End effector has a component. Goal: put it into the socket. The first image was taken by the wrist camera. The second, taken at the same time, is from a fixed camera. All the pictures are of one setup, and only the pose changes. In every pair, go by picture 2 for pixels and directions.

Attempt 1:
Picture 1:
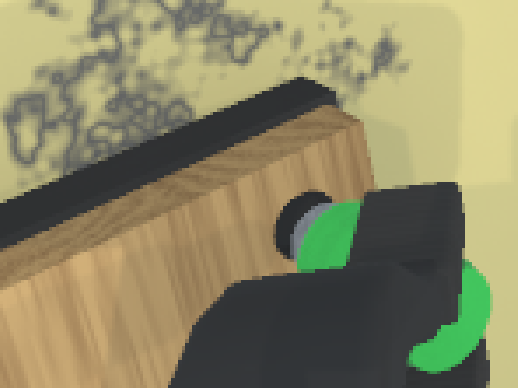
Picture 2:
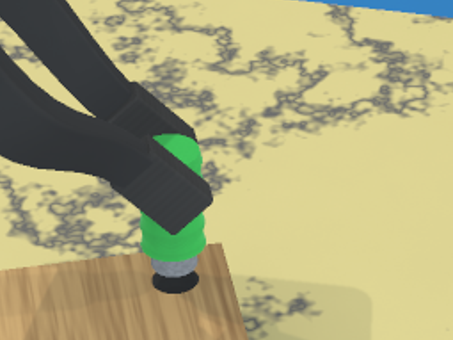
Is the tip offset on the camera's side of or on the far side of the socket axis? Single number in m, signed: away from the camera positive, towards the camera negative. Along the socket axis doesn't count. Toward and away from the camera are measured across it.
0.000
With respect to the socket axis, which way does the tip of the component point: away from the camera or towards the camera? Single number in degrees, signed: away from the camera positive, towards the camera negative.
0
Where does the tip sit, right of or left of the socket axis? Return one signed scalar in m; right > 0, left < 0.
0.000
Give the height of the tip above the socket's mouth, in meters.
0.005

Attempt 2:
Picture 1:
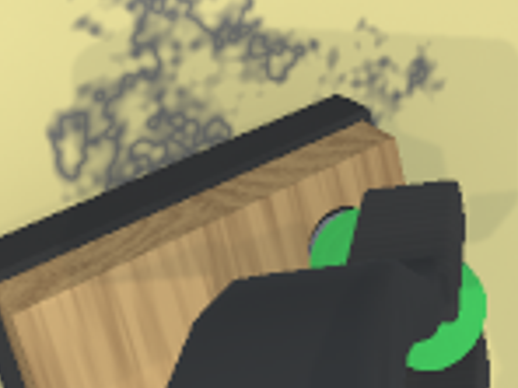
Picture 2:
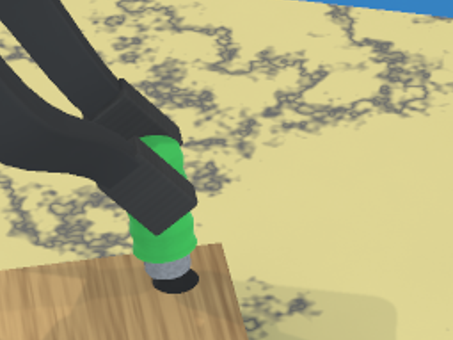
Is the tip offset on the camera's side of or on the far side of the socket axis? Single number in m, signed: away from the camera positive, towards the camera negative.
0.001
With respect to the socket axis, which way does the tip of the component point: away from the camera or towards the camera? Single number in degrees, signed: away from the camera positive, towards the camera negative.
-4
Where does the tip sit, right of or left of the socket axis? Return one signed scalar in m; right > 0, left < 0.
-0.001
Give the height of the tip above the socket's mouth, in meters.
0.003

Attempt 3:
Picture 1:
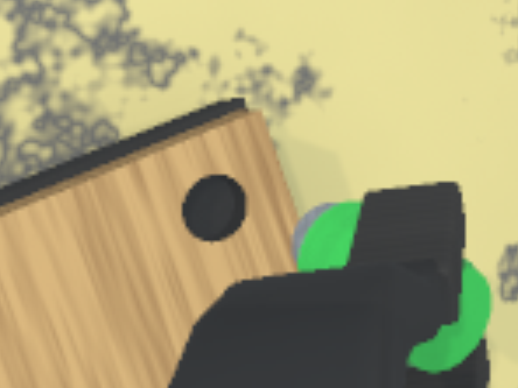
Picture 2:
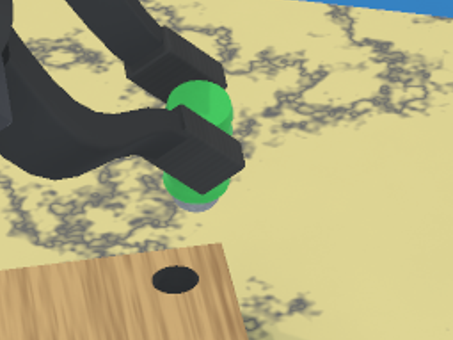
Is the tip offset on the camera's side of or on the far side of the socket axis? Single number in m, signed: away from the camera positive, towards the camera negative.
-0.005
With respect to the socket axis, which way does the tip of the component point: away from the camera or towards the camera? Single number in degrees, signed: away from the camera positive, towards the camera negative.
17
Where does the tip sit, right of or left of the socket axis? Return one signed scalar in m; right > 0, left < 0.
0.006
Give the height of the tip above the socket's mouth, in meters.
0.027
